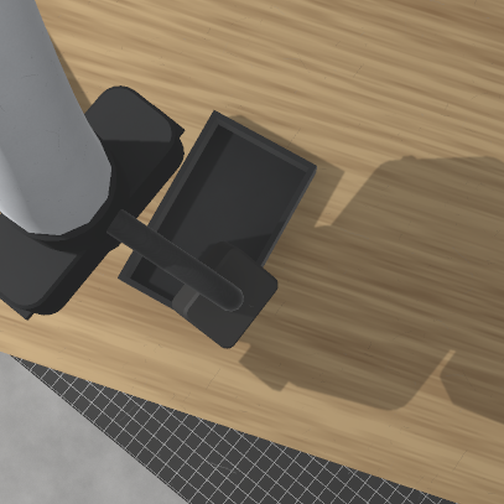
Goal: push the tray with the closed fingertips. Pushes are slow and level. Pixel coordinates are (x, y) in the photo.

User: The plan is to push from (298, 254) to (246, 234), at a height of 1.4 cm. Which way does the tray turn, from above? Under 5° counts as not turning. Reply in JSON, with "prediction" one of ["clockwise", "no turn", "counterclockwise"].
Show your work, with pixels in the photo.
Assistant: In the photo, it goes mostly left.
The center of mass is at (219, 225).
The push's line passes through the center of mass.
Pushing left, through the center of mass, slides it with almost no turn.
Answer: {"prediction": "no turn"}
